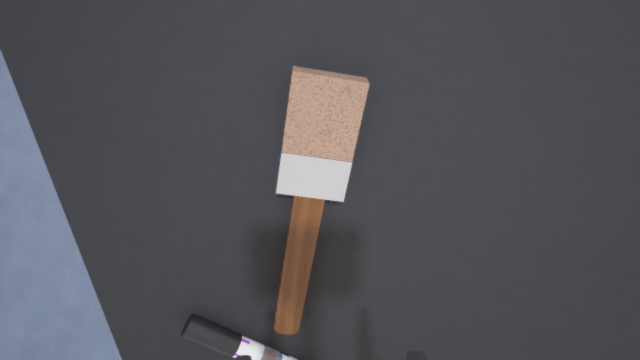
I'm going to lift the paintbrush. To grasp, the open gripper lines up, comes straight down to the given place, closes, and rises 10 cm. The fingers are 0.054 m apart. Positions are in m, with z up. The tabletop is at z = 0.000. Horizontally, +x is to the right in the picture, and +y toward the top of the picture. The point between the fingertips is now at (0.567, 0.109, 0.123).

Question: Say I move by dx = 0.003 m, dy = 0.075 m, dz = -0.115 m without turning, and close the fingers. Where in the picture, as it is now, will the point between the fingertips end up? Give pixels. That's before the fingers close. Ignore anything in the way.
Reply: (325, 67)

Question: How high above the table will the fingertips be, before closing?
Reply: 0.008 m

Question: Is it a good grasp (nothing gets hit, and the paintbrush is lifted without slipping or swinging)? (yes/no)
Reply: no
